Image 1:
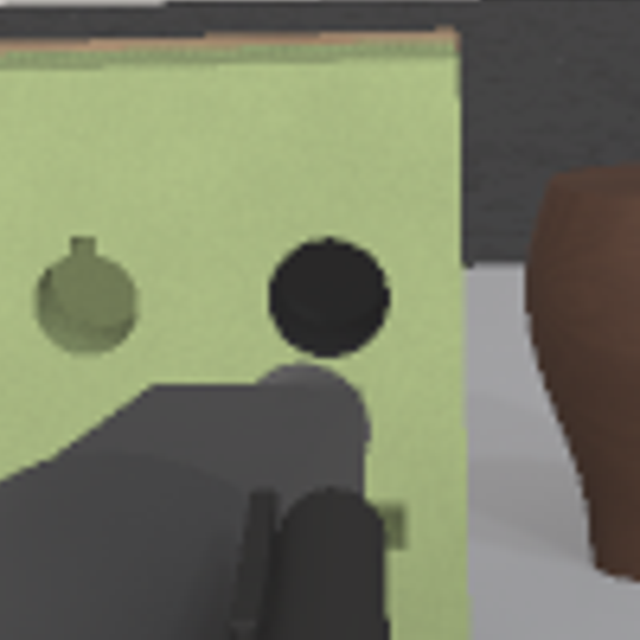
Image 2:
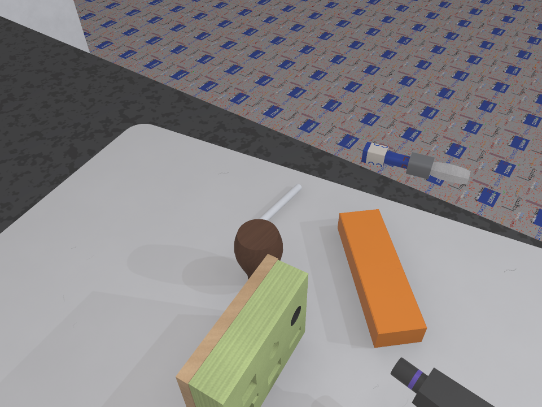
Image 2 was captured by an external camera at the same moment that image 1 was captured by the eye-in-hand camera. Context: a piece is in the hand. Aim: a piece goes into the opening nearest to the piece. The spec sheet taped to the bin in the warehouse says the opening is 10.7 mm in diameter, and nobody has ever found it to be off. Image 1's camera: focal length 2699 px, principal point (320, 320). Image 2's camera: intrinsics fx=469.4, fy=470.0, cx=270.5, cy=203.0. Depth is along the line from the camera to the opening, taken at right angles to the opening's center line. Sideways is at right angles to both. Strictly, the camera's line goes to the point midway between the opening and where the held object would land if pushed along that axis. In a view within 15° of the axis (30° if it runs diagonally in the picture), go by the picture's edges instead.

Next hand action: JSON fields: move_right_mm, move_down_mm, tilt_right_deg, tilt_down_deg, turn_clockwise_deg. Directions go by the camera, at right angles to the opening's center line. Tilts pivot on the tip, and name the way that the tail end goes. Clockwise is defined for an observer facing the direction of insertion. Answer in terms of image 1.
{"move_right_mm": 0.7, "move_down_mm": 0.9, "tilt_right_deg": 11, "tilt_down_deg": -2, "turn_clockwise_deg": 0}
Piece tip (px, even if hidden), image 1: (306, 425)
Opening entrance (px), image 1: (328, 298)
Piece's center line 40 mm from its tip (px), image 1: (159, 604)
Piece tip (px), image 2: (395, 365)
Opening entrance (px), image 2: (295, 315)
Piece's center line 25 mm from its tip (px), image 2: (444, 401)
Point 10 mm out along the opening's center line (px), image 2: (313, 324)
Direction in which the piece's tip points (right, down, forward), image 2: [-0.75, -0.48, 0.46]
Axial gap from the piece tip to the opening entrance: 53.9 mm
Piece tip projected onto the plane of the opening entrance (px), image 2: (295, 315)
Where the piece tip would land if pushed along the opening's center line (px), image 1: (320, 288)
